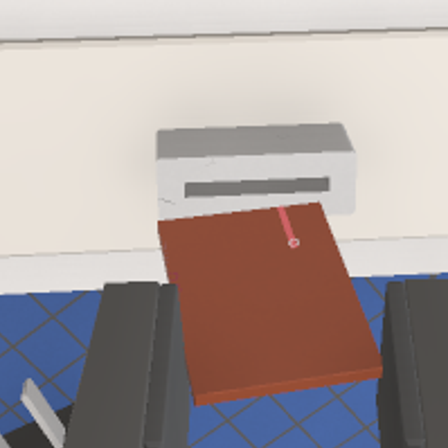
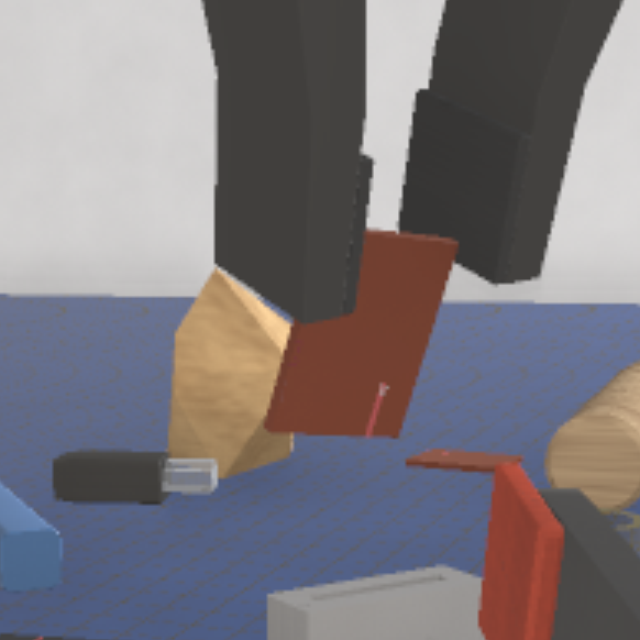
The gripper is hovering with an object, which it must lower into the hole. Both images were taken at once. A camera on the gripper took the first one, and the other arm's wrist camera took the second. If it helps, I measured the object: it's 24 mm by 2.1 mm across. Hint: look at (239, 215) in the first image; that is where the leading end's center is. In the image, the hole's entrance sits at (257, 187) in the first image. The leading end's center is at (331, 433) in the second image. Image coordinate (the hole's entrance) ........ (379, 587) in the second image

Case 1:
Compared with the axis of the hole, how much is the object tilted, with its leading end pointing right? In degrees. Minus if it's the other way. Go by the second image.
-15.6

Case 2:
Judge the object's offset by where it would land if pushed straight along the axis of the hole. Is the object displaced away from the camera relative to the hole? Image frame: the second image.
Yes

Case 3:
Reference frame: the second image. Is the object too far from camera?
Yes

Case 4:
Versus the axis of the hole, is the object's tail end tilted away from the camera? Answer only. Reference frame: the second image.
no

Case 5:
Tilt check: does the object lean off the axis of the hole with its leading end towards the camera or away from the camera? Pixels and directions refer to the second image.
away

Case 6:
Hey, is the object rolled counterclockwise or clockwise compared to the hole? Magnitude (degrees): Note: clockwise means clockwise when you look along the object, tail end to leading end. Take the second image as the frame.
0.0°

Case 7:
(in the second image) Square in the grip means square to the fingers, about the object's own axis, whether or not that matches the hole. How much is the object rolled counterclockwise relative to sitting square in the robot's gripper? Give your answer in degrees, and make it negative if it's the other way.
-3.3

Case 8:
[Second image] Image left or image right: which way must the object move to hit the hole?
Image right

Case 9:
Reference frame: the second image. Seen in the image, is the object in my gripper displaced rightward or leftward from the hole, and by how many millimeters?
Leftward, 7.2 mm
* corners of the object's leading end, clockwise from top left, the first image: (157, 220), (319, 200), (318, 211), (157, 230)
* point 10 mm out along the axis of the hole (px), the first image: (262, 212)
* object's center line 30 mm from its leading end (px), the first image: (287, 374)
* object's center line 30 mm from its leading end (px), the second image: (387, 245)
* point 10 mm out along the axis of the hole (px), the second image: (379, 523)
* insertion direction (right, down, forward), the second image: [0.02, 0.98, 0.18]
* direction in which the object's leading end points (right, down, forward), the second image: [-0.22, 0.91, 0.36]
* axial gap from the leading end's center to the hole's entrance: 23.5 mm
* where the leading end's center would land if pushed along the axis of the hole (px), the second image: (331, 583)
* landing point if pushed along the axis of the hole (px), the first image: (229, 155)
